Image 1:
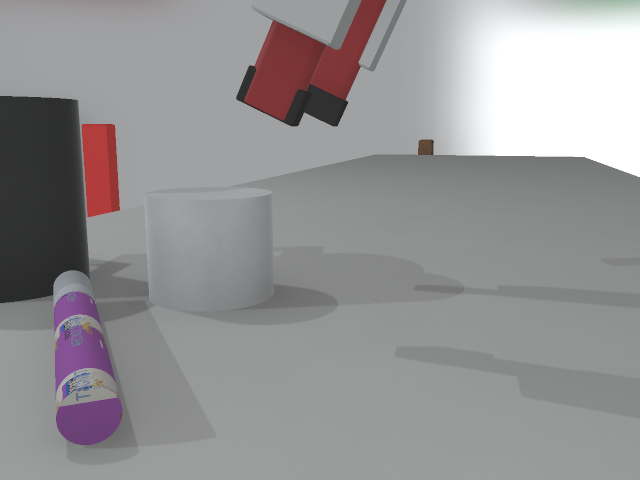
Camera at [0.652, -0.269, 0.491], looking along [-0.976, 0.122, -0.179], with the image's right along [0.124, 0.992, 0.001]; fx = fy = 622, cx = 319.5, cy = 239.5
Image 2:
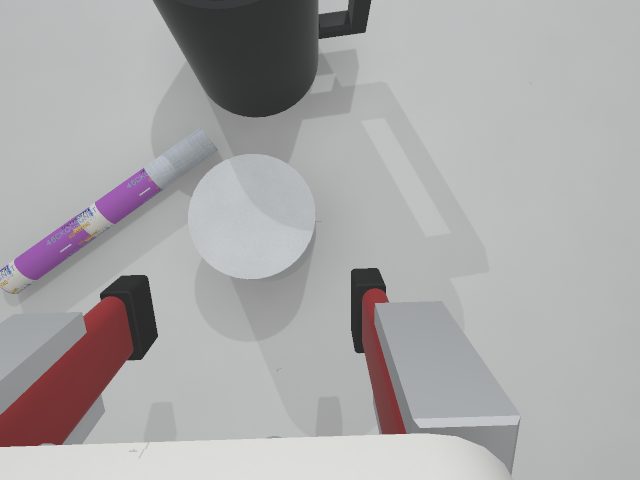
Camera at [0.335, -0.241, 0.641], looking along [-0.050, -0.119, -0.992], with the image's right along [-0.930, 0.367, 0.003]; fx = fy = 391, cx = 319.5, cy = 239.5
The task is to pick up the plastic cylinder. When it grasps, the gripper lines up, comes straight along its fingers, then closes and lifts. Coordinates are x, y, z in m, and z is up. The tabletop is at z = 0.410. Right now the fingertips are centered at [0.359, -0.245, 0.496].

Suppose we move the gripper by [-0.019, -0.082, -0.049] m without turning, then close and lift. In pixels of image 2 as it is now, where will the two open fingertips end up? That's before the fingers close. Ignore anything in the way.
[177, 139] and [317, 135]

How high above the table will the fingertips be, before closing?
0.038 m

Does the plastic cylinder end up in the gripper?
No.

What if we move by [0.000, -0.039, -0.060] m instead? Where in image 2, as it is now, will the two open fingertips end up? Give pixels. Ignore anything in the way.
[178, 233] and [314, 229]

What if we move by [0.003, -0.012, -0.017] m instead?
[154, 280] and [329, 274]

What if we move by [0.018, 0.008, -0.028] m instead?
[146, 336] and [313, 331]

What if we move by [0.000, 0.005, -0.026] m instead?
[183, 315] and [350, 310]

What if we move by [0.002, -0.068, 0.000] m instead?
[92, 142] and [279, 137]

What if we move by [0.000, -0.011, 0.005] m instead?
[138, 279] and [340, 273]

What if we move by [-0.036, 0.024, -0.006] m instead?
[271, 330] and [460, 324]
